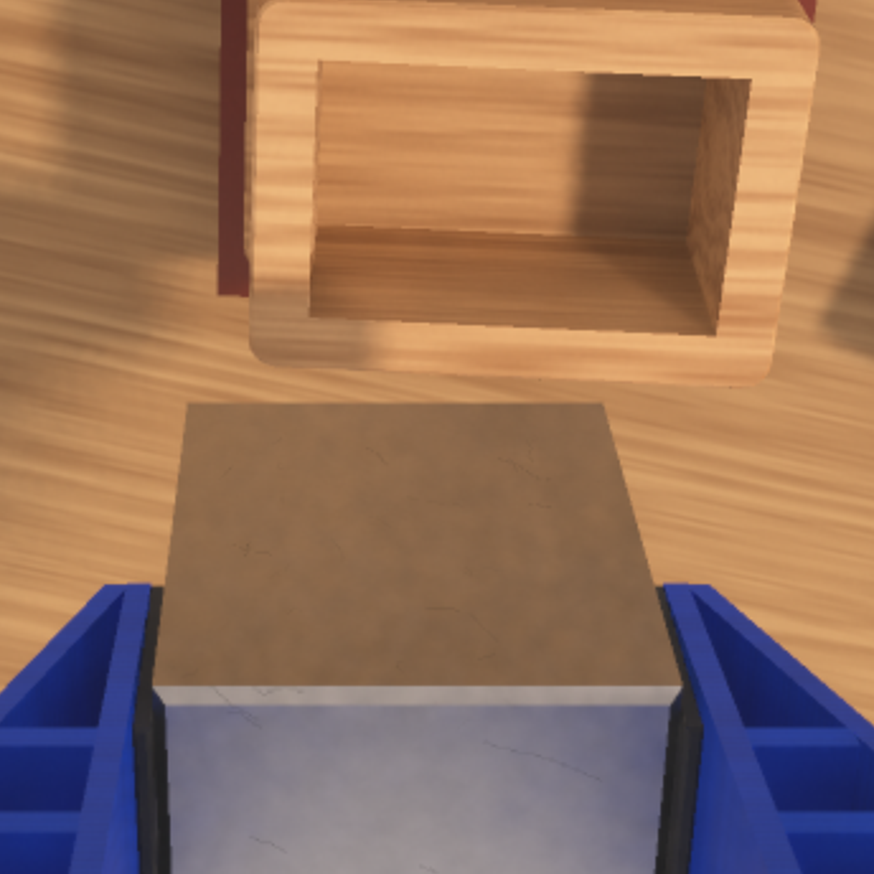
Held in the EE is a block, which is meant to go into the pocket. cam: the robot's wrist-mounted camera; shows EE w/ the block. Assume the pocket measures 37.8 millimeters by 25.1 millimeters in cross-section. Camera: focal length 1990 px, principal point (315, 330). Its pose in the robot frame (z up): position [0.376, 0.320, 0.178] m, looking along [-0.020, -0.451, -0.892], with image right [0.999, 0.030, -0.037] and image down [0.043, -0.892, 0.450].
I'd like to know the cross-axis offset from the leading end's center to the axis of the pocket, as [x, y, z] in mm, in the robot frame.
[10.9, 15.1, 0.0]

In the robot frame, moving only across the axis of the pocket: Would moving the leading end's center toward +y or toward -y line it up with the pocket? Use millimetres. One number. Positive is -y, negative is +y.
-15.1

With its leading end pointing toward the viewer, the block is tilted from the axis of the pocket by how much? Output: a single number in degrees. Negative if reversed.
-1

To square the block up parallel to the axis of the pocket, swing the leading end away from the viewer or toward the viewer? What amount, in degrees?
1° toward

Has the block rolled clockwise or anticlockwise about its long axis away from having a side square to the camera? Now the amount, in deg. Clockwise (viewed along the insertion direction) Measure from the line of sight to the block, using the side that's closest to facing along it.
4° clockwise

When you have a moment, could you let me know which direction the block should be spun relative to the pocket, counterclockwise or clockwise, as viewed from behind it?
Clockwise

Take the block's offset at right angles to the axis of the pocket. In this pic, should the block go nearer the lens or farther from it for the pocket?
Nearer

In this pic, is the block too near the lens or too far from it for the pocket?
Too far

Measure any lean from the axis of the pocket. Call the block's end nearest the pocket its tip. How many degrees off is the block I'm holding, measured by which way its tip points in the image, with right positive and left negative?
-2°

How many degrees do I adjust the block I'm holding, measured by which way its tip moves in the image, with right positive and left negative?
2°

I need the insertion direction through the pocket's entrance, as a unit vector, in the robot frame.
[0.00, 0.00, -1.00]
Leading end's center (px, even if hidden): (392, 507)
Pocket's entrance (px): (522, 202)
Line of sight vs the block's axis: 31°
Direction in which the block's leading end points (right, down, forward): [0.00, -0.43, 0.90]
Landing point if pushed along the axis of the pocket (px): (393, 346)
